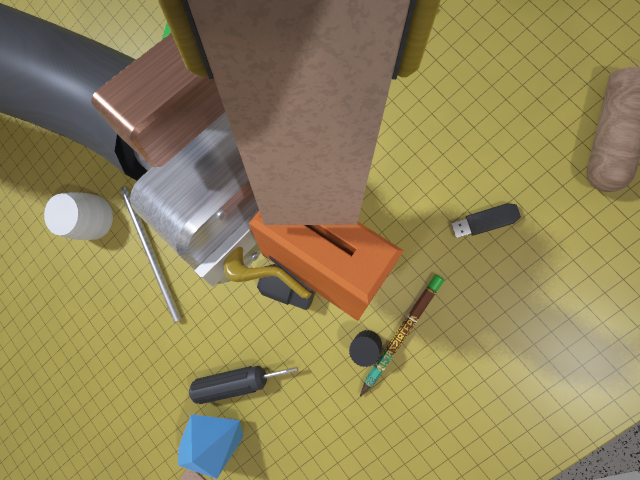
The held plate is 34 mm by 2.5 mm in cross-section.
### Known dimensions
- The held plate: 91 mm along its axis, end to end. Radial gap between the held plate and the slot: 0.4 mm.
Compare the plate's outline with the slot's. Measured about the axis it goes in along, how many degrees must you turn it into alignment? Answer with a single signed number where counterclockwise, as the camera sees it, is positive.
-35 degrees
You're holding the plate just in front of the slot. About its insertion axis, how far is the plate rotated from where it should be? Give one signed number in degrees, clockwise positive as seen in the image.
-35°
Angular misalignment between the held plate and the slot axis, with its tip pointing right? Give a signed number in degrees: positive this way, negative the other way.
0
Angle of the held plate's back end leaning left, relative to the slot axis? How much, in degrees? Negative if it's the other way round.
0
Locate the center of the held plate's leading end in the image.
[310, 221]
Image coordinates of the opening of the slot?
[316, 227]
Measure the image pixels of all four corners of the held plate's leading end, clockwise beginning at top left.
[264, 218], [356, 218], [356, 225], [264, 225]
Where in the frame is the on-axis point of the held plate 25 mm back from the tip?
[309, 190]
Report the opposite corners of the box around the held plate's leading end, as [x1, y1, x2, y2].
[264, 218, 356, 225]
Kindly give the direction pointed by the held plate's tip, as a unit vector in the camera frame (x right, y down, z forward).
[0.00, 0.34, 0.94]
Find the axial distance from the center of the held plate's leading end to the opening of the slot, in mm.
6.1
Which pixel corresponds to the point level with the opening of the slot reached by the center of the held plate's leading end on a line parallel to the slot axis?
[310, 228]
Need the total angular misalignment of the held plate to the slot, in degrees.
0
